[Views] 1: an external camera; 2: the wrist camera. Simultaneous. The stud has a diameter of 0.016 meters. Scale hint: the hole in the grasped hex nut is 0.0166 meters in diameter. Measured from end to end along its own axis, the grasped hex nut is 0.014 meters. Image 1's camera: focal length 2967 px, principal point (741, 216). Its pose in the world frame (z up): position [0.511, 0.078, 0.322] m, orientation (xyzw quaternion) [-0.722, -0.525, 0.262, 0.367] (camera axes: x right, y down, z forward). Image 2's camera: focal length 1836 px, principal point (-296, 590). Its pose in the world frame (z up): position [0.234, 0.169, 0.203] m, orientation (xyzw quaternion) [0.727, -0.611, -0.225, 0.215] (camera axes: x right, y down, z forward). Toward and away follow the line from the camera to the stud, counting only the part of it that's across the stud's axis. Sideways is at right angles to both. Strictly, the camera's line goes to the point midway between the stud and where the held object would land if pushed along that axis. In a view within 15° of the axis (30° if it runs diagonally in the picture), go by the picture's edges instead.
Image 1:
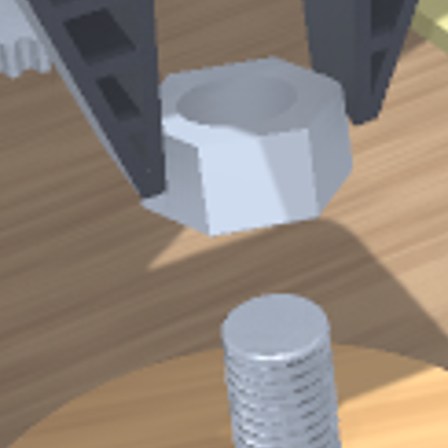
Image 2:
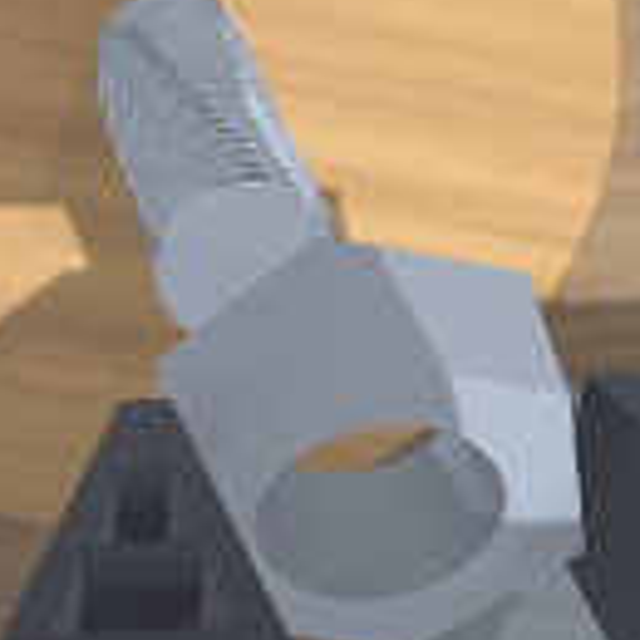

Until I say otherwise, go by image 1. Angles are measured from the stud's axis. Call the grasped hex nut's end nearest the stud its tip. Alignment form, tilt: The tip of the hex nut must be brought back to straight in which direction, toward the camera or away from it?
The tip must be brought back 10° away from the camera.
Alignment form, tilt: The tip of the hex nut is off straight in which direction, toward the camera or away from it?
The tip is off straight by 10° toward the camera.
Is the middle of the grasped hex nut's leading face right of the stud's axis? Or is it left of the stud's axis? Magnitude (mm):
1.5 mm left
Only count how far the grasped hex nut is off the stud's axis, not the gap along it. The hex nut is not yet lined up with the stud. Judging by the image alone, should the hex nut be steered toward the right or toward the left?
Toward the right
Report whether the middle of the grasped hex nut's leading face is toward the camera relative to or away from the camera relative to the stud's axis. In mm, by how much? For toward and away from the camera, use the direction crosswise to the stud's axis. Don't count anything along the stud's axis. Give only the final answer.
3.6 mm toward
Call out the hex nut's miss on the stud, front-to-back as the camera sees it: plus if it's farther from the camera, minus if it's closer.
-3.6 mm
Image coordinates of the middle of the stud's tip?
(274, 324)
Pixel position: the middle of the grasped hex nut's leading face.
(248, 189)
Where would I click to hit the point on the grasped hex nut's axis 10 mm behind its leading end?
(240, 124)
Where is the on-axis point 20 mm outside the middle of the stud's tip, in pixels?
(262, 213)
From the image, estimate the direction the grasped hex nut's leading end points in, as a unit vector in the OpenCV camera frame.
[0.04, 0.89, 0.45]
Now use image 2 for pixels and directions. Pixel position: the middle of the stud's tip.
(246, 266)
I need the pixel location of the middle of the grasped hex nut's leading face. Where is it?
(348, 391)
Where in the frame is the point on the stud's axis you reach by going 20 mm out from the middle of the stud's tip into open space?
(290, 379)
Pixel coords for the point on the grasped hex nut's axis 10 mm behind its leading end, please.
(370, 481)
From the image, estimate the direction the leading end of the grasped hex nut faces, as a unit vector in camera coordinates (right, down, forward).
[0.09, -0.72, 0.69]
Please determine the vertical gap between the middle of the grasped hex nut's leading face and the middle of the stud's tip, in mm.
27.0
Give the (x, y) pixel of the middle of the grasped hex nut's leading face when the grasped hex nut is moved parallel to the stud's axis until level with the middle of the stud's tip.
(280, 235)
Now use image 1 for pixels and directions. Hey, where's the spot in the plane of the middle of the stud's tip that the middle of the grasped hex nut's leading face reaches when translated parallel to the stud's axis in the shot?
(265, 340)
